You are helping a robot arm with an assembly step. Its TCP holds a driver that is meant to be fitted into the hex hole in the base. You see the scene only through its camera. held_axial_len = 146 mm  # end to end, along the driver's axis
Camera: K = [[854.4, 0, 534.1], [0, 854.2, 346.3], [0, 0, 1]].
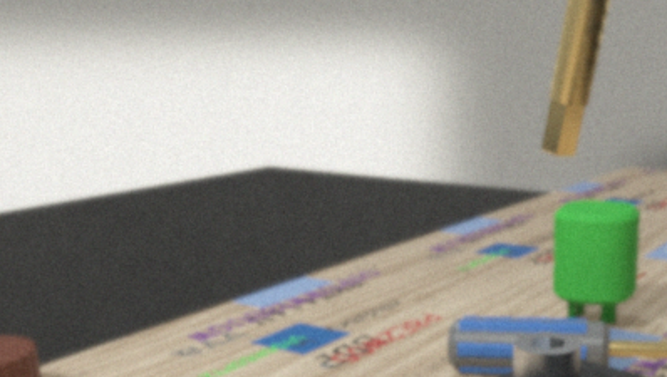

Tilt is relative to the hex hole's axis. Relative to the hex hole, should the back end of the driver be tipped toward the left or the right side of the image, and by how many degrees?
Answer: Toward the left side, 10 degrees
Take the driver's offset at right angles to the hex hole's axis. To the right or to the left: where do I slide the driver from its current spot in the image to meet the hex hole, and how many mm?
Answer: To the left, 1.7 mm
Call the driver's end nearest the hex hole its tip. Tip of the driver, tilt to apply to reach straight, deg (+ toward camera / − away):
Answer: 10°
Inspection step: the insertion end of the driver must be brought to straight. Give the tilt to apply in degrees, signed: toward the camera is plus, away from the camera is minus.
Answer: 10°
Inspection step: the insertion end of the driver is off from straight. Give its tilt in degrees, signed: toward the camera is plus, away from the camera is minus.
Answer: -10°
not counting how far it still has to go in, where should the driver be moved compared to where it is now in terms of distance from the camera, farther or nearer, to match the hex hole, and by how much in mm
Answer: farther, 1.9 mm
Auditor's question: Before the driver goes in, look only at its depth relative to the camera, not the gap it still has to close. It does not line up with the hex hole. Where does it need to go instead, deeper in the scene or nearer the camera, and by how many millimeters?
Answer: Deeper in the scene, 1.9 mm
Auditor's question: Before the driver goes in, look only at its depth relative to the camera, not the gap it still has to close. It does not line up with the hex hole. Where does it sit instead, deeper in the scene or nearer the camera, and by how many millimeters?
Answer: Nearer the camera, 1.9 mm
